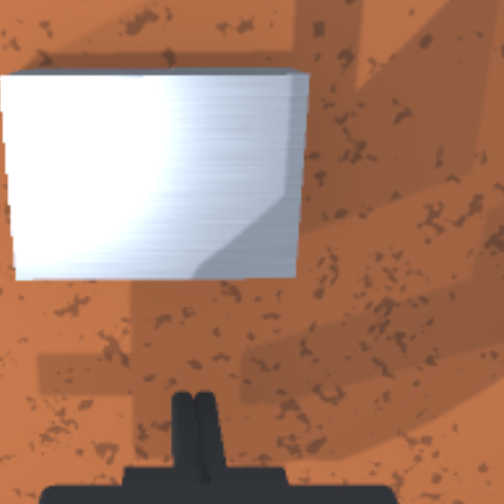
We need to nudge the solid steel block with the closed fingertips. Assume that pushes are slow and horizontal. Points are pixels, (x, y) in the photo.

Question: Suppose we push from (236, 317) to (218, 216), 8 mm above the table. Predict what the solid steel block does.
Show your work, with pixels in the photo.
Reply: In the photo, it goes mostly up.
The center of mass is at (154, 171).
The push's line passes right of the center of mass.
Pushing up, right of the center of mass, turns it counterclockwise.
Answer: It slides, and turns counterclockwise by about 15° (seen from above).
